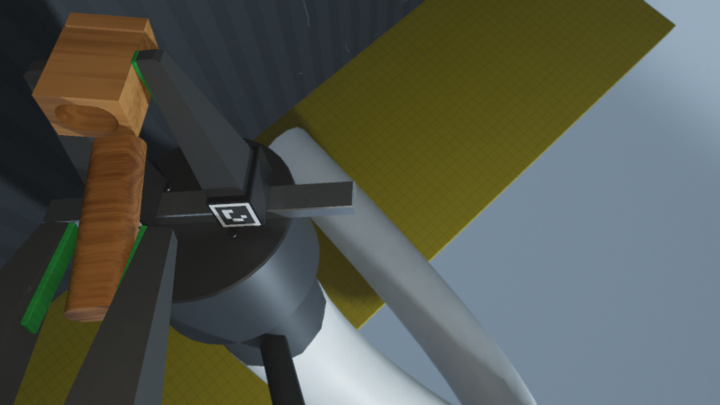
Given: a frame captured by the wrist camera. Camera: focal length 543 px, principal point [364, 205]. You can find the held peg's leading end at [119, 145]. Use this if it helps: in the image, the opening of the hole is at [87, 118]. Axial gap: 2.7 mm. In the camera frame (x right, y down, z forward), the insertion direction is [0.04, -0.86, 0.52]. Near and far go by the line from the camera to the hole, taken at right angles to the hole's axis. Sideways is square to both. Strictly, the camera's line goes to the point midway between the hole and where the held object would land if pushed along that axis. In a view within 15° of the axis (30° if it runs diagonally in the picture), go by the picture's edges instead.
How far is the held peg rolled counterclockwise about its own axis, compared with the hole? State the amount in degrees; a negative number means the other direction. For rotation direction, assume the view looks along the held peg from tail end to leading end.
3
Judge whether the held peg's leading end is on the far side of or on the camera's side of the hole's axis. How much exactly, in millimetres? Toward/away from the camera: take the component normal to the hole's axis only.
far side, 3.7 mm
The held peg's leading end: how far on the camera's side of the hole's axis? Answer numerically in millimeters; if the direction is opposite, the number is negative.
-3.7
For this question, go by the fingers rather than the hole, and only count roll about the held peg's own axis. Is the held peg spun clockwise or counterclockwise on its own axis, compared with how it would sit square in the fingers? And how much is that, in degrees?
0 degrees
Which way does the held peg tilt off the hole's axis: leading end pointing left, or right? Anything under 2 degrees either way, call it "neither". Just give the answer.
left
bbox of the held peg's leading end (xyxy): [92, 134, 146, 155]
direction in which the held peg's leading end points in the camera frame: [-0.12, -0.85, 0.51]
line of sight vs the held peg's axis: 54 degrees
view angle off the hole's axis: 56 degrees
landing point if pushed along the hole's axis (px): [122, 138]
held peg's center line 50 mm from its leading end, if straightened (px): [66, 304]
